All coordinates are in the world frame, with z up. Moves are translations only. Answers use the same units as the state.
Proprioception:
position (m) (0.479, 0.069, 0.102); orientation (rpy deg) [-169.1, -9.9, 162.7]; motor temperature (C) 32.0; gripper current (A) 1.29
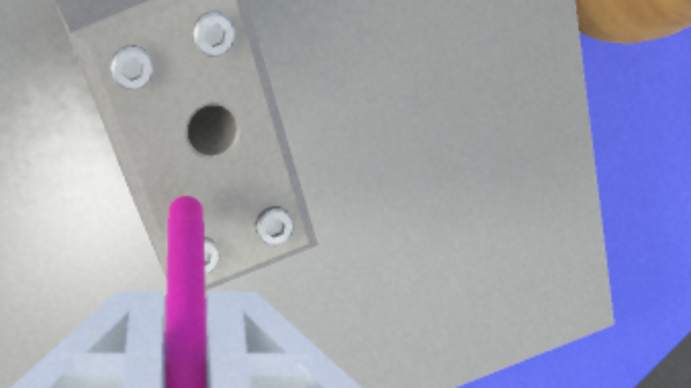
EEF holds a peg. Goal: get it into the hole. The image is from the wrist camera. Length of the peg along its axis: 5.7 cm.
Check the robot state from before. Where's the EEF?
(0.479, 0.069, 0.102)

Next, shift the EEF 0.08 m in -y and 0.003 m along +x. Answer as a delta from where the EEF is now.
(0.003, -0.080, 0.000)
